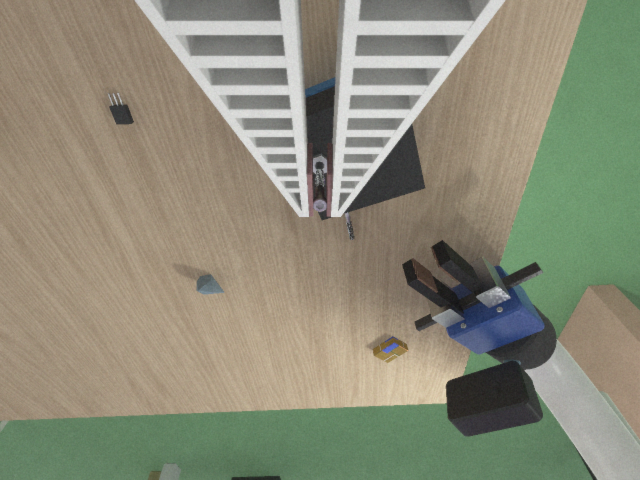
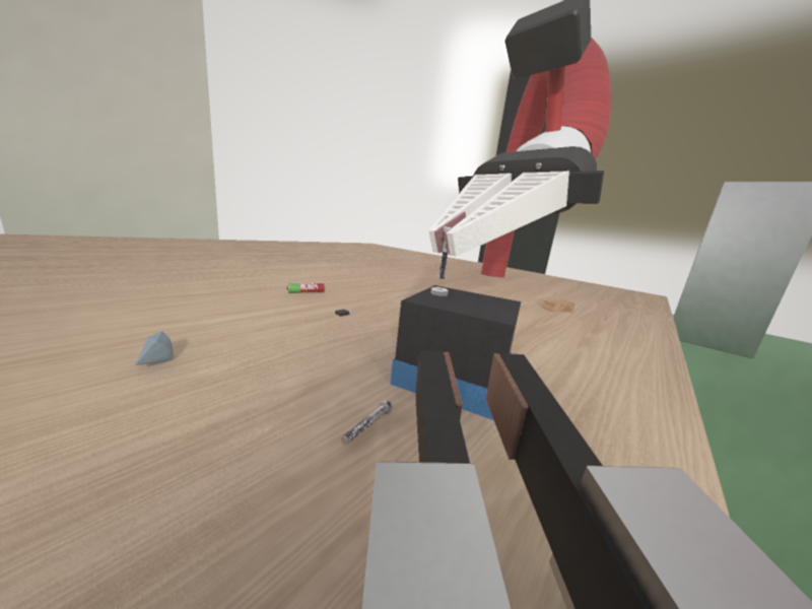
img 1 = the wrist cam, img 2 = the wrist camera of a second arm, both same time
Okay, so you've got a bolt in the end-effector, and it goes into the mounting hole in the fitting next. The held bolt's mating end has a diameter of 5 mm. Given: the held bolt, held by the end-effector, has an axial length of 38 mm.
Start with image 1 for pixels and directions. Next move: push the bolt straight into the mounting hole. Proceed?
Yes. It's lined up and straight, so slide it straight in.
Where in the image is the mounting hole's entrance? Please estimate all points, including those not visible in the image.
x=319, y=166
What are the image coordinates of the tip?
x=319, y=172
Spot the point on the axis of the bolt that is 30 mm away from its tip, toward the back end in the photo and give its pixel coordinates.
x=319, y=197
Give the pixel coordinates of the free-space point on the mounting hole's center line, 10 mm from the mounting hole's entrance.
x=319, y=173
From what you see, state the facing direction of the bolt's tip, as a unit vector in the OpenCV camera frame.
[0.00, -0.60, 0.80]
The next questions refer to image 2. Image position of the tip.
x=441, y=278
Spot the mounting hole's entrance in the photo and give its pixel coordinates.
x=439, y=289
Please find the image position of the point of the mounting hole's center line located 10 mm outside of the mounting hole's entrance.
x=441, y=276
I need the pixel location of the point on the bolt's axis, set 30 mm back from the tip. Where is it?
x=447, y=238
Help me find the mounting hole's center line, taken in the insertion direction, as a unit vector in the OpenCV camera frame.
[-0.10, 0.96, 0.27]
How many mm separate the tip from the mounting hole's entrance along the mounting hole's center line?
8.3 mm
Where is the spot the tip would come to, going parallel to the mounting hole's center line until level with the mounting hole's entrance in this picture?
x=439, y=289
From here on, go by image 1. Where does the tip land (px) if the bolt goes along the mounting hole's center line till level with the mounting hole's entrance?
x=319, y=166
